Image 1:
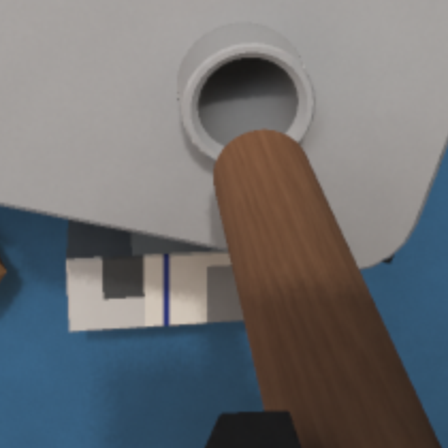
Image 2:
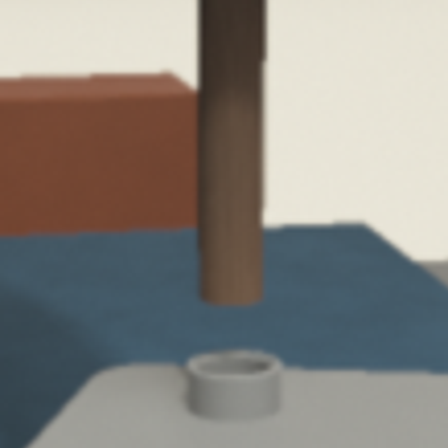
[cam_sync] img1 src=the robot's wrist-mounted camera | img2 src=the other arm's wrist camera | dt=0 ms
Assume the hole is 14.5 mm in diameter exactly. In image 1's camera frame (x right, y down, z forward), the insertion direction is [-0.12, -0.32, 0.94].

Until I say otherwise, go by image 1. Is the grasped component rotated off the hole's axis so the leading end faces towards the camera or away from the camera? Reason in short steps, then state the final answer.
If it were straight, the grasped component would be seen about 28° from end-on
It's seen about 25° from end-on
Its rear end leans 28 - 25 = 3° towards the camera, so its leading end points away from the camera
So: away

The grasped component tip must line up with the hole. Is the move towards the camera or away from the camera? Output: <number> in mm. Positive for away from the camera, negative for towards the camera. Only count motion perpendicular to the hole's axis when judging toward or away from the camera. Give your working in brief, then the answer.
Image 1: leading end at [261, 175], hole at [249, 107]
Image 2: leading end at [230, 296], hole at [233, 363]
Let g be the gap along the axis, d the offset away from image 1's camera, and s the offset to the right in image 1
s ≈ -1.3 mm
In image 1 it looks 8.9 mm out along the axis: 0.42 g + 0.91 d + 0.01 s = 8.9
In image 2 it looks 13.4 mm out along the axis: 0.96 g + 0.26 d - 0.12 s = 13.4
Solving: g = 12.7 mm, d = 3.9 mm
So: -3.9

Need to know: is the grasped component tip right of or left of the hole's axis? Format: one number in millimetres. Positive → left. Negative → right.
1.3
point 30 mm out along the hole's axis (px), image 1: [285, 211]
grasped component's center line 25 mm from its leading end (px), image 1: [293, 268]
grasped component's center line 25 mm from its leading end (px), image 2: [231, 172]
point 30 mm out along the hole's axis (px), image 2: [231, 215]
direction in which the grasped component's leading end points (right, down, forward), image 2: [0.01, 0.92, 0.40]
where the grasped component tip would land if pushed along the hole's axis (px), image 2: [231, 357]
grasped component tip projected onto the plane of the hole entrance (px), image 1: [248, 134]

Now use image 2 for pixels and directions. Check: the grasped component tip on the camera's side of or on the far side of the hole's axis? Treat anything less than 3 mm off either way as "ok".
far side

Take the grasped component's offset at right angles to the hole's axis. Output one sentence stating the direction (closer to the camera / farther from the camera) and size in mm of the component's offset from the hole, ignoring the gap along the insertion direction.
The component is 4.1 mm farther from the camera.
